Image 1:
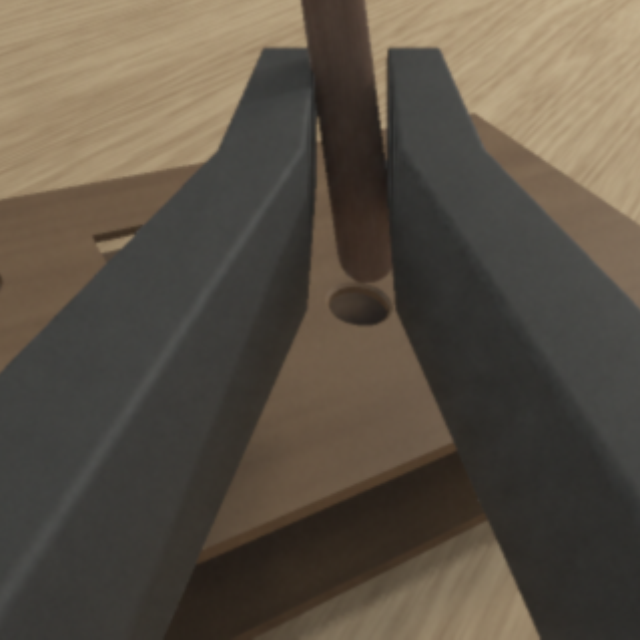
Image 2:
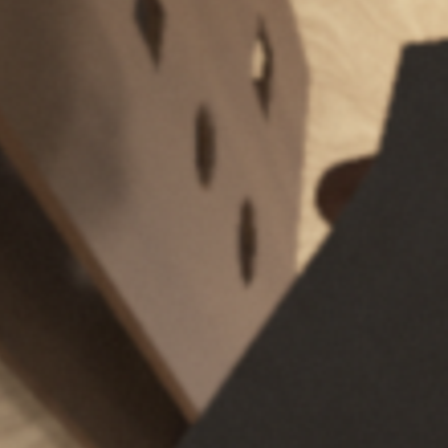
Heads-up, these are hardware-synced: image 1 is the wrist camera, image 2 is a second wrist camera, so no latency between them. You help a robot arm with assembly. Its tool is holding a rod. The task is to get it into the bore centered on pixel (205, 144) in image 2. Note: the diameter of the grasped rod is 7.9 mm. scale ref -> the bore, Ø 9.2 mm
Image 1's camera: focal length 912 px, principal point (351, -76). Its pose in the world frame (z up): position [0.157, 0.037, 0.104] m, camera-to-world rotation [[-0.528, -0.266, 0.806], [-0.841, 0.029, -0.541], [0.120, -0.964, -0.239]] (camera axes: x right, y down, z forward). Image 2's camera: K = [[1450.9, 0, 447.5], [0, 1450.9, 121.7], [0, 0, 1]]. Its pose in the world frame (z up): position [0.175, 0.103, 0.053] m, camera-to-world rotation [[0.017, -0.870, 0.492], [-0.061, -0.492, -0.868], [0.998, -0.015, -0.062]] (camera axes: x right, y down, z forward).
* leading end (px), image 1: (370, 276)
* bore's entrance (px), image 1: (359, 303)
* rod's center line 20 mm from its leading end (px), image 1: (352, 140)
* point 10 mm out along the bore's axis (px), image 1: (367, 244)
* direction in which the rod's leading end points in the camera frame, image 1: [0.12, 0.96, 0.24]
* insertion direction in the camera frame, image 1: [-0.12, 0.96, 0.24]
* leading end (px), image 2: (315, 205)
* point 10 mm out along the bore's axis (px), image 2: (295, 143)
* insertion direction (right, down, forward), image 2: [-1.00, 0.02, 0.06]
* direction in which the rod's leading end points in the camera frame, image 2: [-0.96, 0.22, 0.18]
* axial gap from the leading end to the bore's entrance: 14.1 mm
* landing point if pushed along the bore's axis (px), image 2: (179, 206)
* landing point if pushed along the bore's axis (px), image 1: (357, 366)

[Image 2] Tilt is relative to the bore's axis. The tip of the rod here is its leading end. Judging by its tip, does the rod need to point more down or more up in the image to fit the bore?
up

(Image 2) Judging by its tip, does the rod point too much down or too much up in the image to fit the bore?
down

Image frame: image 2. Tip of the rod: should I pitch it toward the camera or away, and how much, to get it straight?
Toward, 7°

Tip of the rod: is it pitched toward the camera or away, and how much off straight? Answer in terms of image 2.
Away, 7°

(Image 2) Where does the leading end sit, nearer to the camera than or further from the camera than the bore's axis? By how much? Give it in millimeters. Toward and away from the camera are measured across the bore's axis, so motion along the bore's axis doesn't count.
11.8 mm nearer

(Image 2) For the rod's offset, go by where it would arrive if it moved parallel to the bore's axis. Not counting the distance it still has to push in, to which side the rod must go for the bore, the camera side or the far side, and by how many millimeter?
To the far side, 11.8 mm.

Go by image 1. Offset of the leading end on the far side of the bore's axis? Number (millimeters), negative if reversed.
-13.5

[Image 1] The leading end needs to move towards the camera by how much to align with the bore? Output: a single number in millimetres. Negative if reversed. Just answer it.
-13.5
